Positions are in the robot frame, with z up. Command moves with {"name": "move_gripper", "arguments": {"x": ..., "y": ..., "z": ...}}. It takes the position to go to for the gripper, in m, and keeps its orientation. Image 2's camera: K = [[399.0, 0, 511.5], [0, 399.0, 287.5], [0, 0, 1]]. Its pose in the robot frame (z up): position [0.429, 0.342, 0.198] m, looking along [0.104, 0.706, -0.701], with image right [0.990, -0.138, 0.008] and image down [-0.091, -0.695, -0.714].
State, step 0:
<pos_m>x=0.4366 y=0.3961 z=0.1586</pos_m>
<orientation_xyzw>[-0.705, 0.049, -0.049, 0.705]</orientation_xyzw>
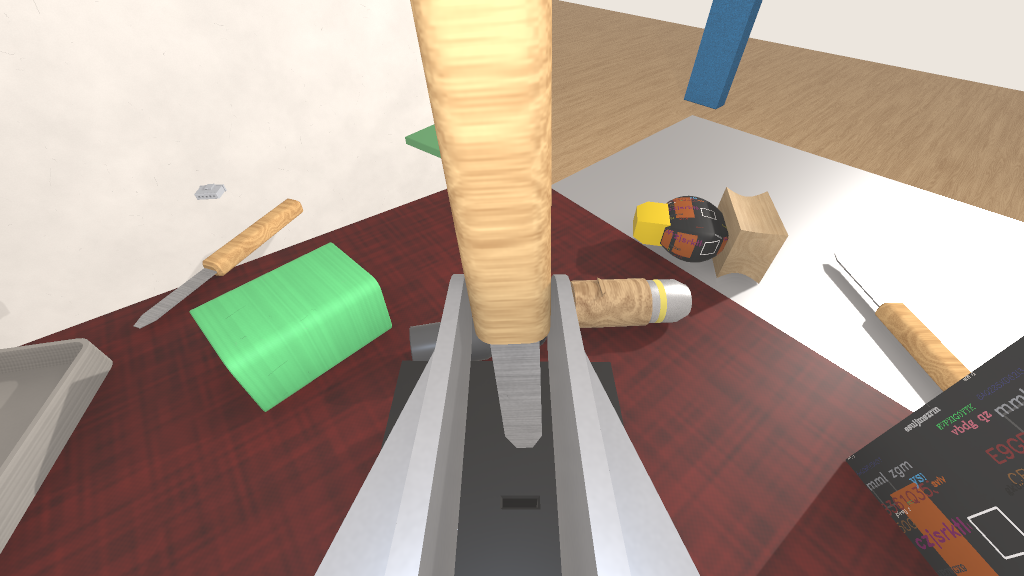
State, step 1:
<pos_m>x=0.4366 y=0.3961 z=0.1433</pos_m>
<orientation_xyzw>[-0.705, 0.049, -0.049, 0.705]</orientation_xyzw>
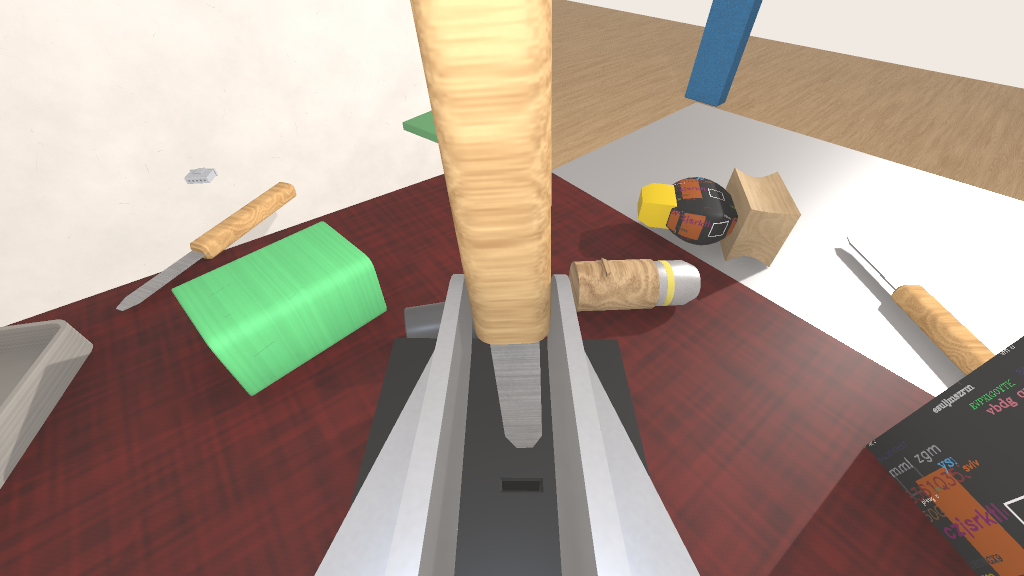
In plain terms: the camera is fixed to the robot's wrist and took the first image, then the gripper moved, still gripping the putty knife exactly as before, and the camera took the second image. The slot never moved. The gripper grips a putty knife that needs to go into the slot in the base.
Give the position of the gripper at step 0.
x=0.4366 y=0.3961 z=0.1586
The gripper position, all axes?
x=0.4366 y=0.3961 z=0.1433
